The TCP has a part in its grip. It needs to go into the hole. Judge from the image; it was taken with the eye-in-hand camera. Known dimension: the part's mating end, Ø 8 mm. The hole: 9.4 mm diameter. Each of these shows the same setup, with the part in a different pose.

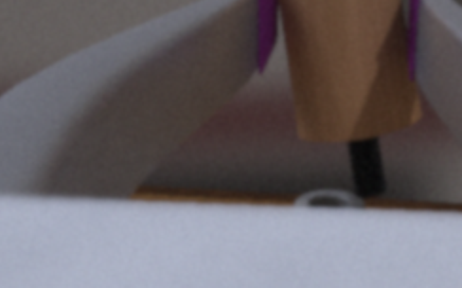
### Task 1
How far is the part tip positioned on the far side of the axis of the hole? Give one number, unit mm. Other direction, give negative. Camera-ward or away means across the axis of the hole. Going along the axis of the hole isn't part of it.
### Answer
+3.3

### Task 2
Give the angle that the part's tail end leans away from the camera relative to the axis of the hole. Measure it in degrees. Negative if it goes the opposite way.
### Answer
+4
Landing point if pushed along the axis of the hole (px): (371, 198)
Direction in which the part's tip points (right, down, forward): [0.15, 0.98, 0.13]

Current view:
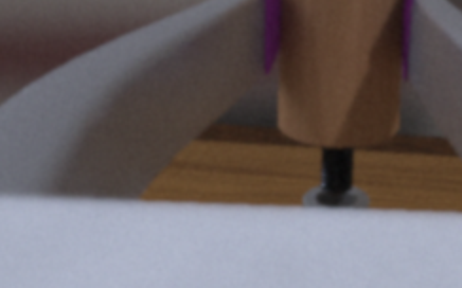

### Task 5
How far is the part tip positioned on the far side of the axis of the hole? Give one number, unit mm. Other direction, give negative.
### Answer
0.0

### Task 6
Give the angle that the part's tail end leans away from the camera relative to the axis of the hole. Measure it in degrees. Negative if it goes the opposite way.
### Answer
0
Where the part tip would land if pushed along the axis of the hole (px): (336, 198)
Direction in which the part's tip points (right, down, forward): [-0.05, 0.96, 0.27]

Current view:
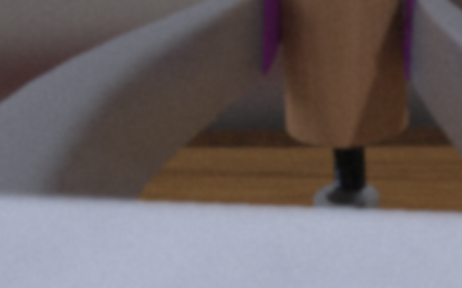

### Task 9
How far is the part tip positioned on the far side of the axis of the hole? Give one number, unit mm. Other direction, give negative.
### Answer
-3.0

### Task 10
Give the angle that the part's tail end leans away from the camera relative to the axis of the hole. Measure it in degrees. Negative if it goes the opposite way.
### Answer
0
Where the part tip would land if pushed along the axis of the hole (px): (351, 201)
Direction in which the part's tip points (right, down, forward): [0.02, 0.96, 0.28]

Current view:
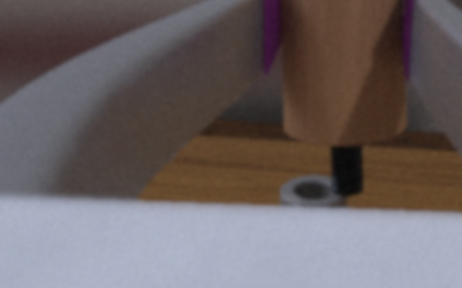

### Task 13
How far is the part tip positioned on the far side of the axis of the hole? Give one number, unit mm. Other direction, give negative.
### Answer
-1.0

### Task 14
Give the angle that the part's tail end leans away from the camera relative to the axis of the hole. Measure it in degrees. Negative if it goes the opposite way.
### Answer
+3
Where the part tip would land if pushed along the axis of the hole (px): (347, 192)
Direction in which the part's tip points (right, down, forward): [0.01, 0.97, 0.23]
